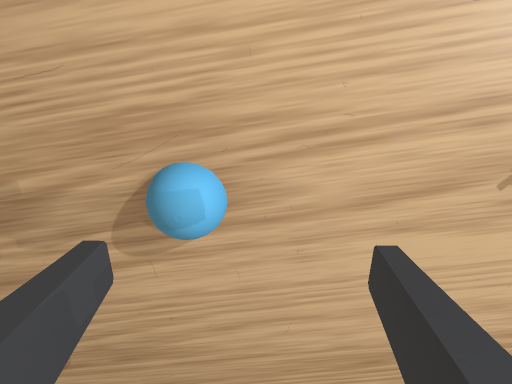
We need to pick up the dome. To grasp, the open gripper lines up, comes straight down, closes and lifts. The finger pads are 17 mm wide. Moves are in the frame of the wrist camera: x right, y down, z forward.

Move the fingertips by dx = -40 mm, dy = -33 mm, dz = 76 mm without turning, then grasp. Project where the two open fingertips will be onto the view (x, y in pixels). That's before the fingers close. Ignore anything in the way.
(100, 174) and (253, 176)

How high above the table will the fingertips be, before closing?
15 mm

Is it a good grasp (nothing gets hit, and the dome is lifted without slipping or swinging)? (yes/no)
no

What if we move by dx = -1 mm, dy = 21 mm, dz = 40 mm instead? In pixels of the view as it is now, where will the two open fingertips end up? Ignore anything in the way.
(146, 288) and (337, 292)

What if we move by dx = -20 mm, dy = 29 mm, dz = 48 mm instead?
(113, 299) and (294, 303)

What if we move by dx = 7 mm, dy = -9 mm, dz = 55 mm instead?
(172, 220) and (346, 223)
